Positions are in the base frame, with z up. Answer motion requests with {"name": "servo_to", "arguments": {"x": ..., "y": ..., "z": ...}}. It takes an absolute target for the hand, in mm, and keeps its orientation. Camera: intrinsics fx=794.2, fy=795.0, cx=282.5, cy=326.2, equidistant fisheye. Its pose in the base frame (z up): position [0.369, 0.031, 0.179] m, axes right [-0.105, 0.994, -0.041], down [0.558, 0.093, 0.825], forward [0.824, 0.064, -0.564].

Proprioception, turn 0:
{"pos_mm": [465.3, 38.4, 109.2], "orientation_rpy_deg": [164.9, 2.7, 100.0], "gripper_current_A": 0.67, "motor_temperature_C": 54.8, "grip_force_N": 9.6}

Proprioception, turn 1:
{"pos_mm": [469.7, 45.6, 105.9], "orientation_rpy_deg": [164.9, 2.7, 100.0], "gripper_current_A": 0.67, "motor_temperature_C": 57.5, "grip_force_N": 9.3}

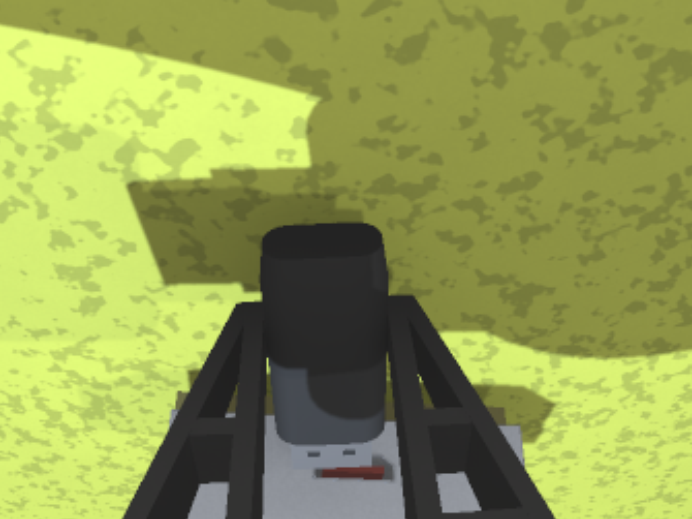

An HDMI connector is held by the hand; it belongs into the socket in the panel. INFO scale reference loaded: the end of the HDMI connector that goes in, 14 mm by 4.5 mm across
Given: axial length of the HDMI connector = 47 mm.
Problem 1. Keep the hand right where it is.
{"name": "servo_to", "arguments": {"x": 469.7, "y": 45.6, "z": 105.9}}
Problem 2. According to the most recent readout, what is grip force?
9.3 N
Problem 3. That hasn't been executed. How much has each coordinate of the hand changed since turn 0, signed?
[4.4, 7.2, -3.3]
